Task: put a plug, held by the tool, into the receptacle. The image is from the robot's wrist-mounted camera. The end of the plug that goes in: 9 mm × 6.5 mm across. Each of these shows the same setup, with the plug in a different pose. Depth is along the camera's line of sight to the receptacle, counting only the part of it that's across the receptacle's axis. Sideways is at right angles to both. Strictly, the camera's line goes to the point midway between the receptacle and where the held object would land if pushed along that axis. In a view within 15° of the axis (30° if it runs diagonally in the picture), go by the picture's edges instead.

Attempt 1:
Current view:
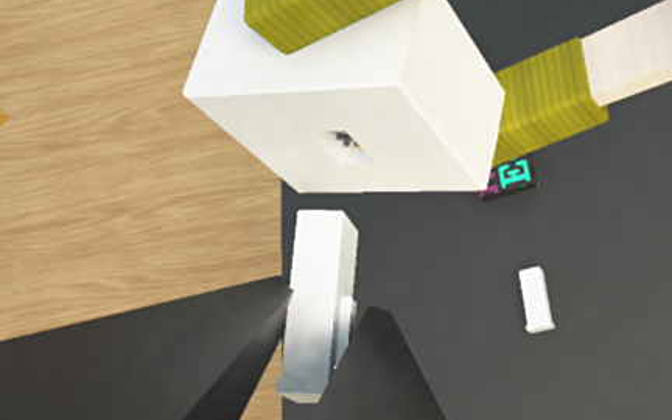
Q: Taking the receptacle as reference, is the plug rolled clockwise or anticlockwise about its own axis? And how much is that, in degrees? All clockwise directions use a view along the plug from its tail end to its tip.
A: 17.9° clockwise

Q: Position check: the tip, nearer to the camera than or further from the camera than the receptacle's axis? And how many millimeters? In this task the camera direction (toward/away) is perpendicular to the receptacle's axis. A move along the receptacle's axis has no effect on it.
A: 0.7 mm nearer

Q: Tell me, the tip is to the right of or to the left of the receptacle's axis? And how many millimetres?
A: 1.1 mm right

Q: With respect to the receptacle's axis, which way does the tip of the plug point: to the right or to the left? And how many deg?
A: 9.6° left

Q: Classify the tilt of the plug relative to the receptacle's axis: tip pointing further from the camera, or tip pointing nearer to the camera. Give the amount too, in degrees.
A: 3.2° nearer

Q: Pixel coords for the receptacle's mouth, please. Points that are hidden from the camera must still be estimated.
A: (341, 148)

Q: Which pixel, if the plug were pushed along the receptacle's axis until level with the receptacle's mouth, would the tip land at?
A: (349, 148)

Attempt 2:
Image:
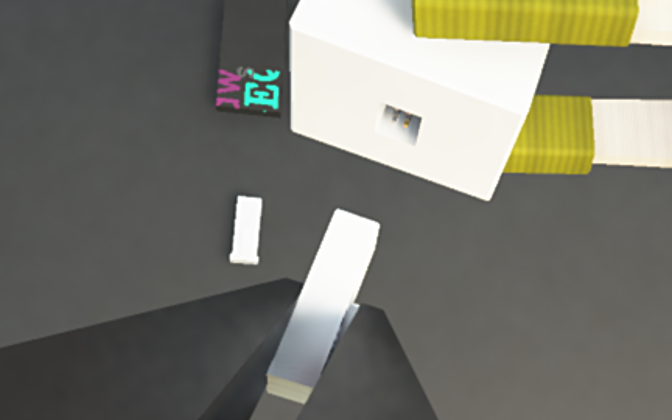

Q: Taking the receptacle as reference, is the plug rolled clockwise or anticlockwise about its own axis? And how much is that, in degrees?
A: 0.0°

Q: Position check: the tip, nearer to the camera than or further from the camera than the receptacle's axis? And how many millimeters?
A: 0.0 mm

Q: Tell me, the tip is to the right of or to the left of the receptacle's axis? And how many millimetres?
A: 0.0 mm

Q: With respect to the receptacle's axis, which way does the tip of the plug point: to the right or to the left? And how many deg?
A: 0.0°

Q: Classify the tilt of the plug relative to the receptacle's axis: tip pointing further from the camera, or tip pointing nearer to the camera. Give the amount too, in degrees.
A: 0.0°

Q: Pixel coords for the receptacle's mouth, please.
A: (398, 124)

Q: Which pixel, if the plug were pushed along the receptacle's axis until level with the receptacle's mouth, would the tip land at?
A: (398, 124)

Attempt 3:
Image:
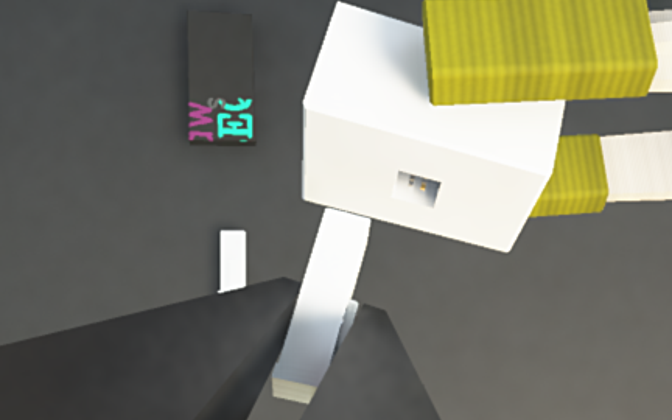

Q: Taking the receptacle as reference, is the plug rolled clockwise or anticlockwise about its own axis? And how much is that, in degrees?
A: 0.0°

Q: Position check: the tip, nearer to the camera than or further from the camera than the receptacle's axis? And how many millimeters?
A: 0.3 mm nearer

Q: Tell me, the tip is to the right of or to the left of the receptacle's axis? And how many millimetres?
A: 8.6 mm left

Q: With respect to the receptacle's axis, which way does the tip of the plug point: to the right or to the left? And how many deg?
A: 0.0°

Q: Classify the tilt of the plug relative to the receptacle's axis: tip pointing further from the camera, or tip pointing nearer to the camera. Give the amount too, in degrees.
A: 0.0°

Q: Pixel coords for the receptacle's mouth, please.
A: (415, 189)

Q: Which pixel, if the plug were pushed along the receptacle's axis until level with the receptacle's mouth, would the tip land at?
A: (362, 173)

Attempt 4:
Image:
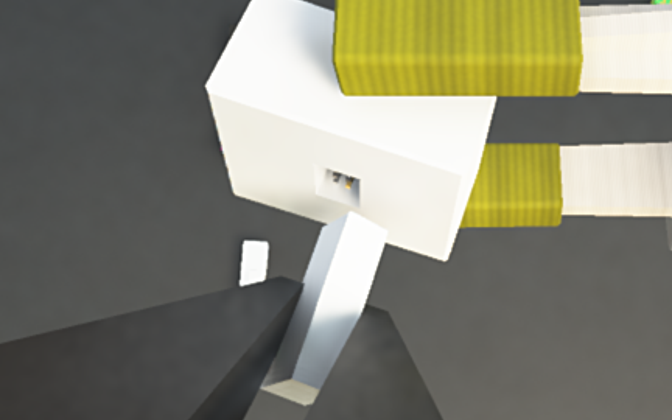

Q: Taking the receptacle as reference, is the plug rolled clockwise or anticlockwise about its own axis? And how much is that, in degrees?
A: 28.6° clockwise

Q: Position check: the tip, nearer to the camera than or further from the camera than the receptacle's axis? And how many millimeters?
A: 2.3 mm further

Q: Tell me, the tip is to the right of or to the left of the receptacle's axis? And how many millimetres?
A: 4.7 mm right

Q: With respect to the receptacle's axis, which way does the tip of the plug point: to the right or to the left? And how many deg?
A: 2.6° left

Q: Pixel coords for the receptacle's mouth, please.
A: (337, 187)

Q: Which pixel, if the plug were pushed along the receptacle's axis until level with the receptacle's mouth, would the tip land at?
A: (364, 205)

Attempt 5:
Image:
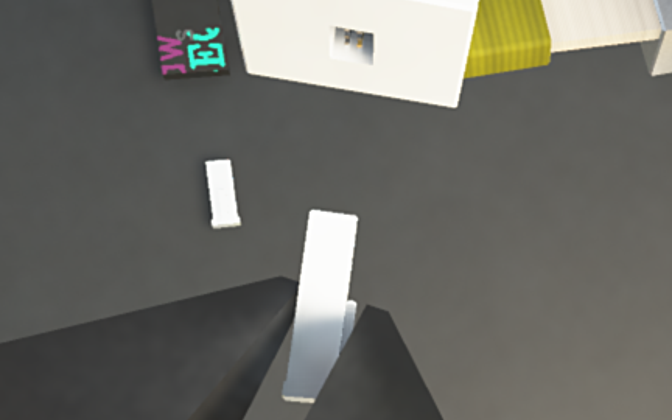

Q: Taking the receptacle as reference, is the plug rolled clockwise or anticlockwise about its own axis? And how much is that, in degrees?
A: 2.6° clockwise

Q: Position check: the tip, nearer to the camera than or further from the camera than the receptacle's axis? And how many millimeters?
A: 0.9 mm nearer

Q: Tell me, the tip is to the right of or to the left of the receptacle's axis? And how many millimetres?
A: 1.7 mm right

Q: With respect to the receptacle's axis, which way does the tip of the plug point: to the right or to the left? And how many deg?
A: 1.7° left

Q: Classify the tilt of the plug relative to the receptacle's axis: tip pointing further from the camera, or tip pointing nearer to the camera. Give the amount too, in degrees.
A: 7.1° nearer

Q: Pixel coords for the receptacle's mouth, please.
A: (351, 46)

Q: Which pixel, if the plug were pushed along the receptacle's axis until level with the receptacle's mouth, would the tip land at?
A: (363, 45)

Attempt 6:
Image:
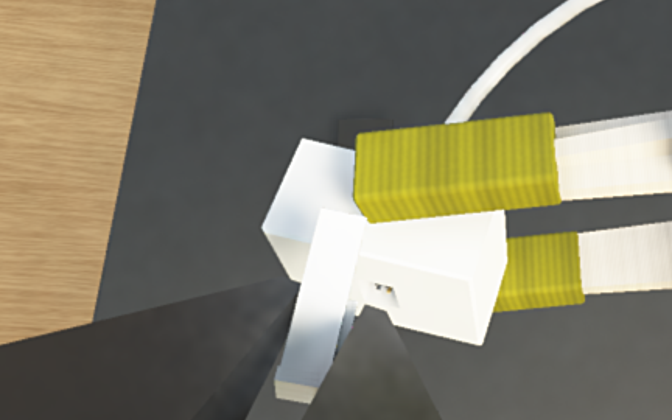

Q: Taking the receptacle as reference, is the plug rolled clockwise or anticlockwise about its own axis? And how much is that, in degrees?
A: 13.9° clockwise

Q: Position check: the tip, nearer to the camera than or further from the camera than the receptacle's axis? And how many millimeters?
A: 26.3 mm nearer

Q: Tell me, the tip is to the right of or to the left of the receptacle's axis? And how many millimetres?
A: 9.4 mm left

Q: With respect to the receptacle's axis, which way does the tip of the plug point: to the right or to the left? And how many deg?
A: 7.5° left

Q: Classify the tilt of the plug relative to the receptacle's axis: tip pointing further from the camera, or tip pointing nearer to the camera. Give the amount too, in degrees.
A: 0.3° nearer

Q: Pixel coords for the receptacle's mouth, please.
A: (378, 293)

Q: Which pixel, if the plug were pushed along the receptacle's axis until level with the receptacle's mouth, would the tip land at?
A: (345, 217)

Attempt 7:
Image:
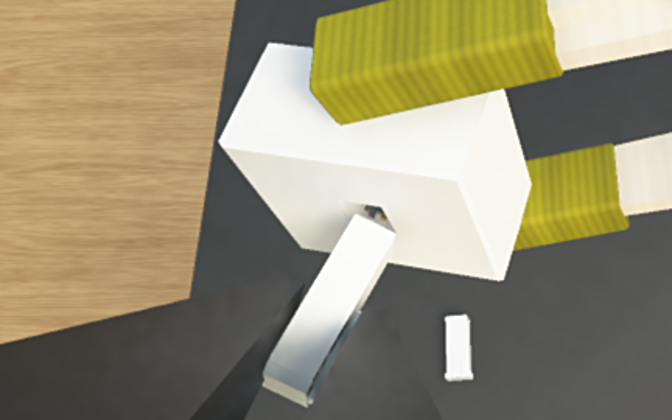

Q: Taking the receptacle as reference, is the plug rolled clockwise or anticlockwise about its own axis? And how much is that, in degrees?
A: 23.3° clockwise

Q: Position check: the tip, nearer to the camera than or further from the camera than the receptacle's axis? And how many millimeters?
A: 0.3 mm further

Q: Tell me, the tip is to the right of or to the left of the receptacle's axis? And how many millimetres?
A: 1.5 mm right

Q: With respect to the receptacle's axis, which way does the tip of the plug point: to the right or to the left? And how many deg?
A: 8.3° right

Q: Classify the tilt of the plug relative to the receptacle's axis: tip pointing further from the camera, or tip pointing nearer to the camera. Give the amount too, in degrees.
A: 4.3° nearer

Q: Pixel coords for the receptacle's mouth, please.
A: (369, 220)

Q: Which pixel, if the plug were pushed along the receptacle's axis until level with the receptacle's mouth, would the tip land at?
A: (378, 224)

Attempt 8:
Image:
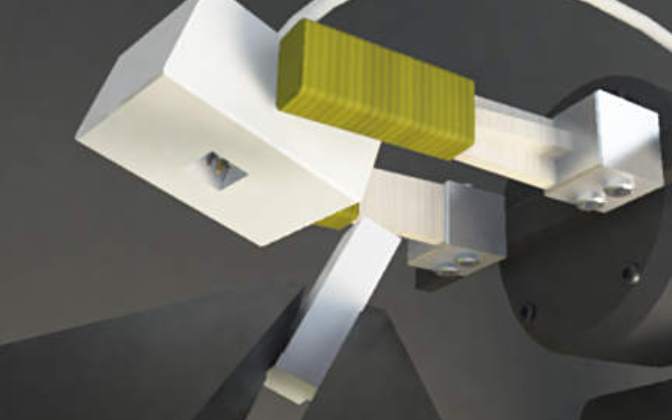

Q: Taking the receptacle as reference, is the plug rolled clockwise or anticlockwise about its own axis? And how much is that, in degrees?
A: 16.2° anticlockwise

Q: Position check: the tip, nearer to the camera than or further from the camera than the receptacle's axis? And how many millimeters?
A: 16.5 mm nearer

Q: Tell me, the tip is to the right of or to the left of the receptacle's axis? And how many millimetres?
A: 25.6 mm right

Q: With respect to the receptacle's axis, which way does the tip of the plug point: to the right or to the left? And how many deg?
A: 10.4° right

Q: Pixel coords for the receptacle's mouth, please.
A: (216, 171)

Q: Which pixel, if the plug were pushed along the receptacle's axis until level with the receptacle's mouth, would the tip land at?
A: (390, 179)
